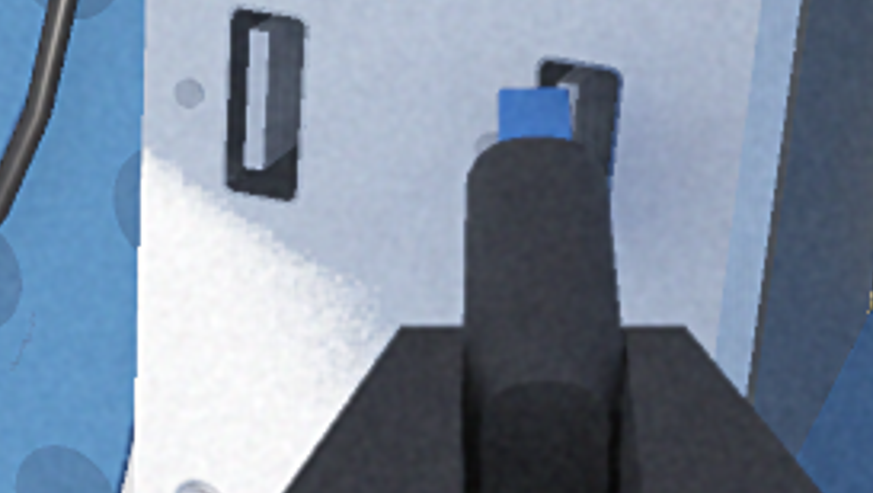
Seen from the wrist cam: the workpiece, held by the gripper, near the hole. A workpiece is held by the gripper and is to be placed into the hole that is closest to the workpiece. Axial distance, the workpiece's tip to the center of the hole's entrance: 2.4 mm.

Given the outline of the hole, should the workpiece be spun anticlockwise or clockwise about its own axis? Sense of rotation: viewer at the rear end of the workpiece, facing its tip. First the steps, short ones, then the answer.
Across its tip, its midline runs from [497, 173] to [567, 173]
Matched to the hole, that would run from [497, 171] to [567, 175]
So it's rolled about 4° anticlockwise
=> Clockwise
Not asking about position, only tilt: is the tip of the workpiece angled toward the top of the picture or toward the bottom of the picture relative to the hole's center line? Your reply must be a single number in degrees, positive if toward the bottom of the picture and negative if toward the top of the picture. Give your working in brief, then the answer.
Tip at [532, 173]
30 mm back along its center line: [541, 405]
If it were straight, that would be at [373, 329]
The difference has a component of 67.5 px toward the bottom of the picture
At about 17.21 px/mm, that's 67.5 / 17.21 = 3.9 mm
Its rear end leans asin(3.9 / 30) = 7° that way, so its tip points toward the top of the picture
=> -7
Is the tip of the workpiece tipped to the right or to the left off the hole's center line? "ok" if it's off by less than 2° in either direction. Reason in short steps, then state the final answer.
Tip at [532, 173]
30 mm back along its center line: [541, 405]
If it were straight, that would be at [373, 329]
The difference has a component of 158.7 px to the right
At about 17.65 px/mm, that's 158.7 / 17.65 = 9.0 mm
Its rear end leans asin(9.0 / 30) = 17° that way, so its tip points to the left
=> Left
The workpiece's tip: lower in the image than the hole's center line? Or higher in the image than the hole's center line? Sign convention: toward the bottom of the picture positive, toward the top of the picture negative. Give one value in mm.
+0.3
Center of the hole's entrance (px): [570, 160]
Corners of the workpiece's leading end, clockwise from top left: [498, 86], [569, 86], [565, 256], [497, 256]
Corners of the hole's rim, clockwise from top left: [540, 58], [619, 72], [599, 260], [523, 245]
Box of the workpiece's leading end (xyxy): [497, 86, 569, 256]
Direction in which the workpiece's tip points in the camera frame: [0.00, -0.52, 0.85]
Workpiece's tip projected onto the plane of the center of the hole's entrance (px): [543, 162]
